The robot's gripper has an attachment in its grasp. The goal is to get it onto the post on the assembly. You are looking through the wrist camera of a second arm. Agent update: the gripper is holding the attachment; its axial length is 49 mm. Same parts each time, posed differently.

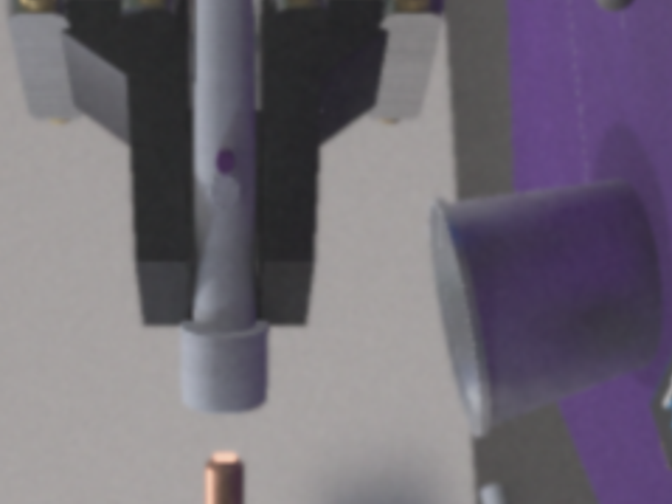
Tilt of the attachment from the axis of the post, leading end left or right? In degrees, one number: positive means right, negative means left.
0

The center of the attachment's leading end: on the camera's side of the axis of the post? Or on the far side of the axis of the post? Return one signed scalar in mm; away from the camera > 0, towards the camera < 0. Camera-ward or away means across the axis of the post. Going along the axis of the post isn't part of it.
0
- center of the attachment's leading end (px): (224, 400)
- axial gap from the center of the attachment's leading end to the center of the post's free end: 8 mm

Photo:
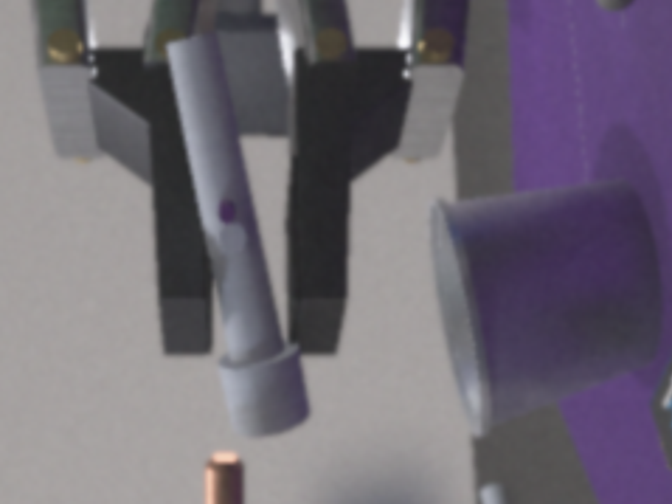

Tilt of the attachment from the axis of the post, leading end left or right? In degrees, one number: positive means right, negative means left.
13

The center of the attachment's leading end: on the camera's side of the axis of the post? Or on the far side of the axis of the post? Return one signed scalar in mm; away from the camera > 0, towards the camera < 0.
8
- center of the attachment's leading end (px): (272, 421)
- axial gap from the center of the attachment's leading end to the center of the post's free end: 3 mm

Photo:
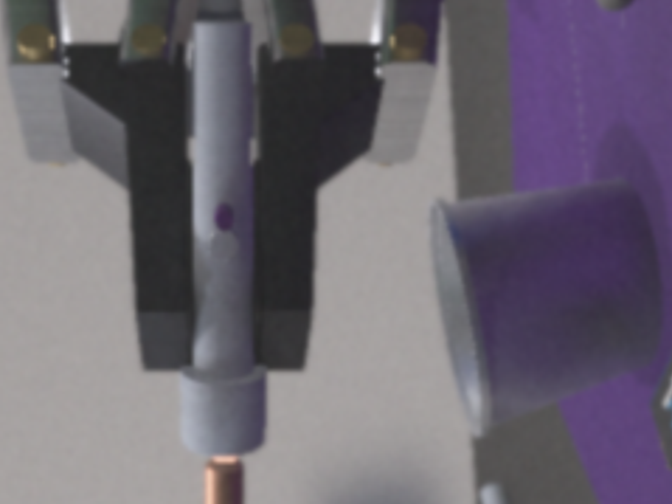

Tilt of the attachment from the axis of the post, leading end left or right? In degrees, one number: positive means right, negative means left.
0

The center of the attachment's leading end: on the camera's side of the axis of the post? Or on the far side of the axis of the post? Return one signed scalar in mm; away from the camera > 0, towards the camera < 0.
-1
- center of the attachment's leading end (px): (224, 440)
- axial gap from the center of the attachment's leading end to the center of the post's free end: 3 mm

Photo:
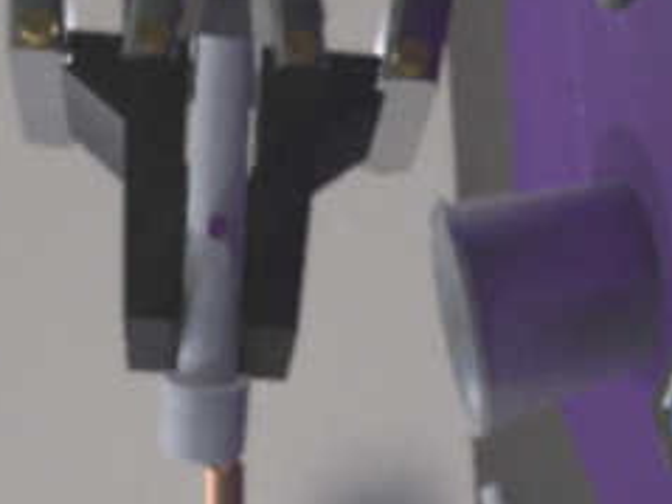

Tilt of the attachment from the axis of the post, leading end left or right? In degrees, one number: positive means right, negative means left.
-4

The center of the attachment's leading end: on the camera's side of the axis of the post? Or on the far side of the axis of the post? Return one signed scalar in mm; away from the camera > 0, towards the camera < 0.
-1
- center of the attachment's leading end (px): (203, 449)
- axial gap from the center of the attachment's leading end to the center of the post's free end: 2 mm

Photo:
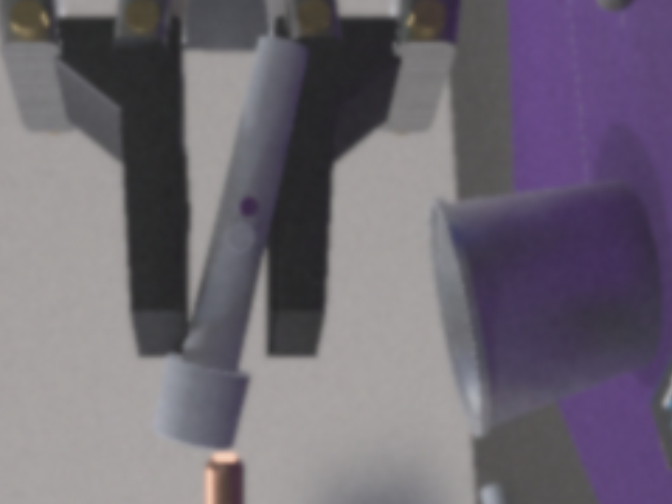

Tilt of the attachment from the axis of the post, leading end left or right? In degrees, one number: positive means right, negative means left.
-14
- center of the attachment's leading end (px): (192, 438)
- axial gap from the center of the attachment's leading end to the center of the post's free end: 3 mm
